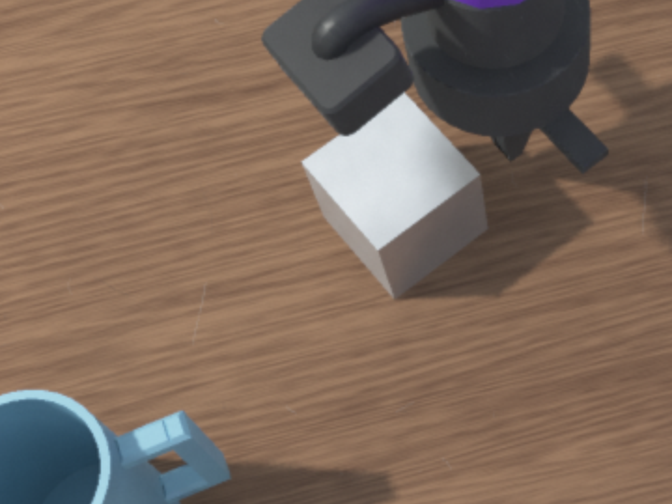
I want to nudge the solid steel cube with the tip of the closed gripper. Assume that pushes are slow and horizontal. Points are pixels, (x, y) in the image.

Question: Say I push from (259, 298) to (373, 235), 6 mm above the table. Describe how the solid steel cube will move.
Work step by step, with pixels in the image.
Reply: In the image, it goes mostly right.
The center of mass is at (398, 196). Projected to the push's height, it's at (404, 218).
The push's line passes through the center of mass.
Pushing right, through the center of mass, slides it with almost no turn.
Answer: It slides along with almost no turn.
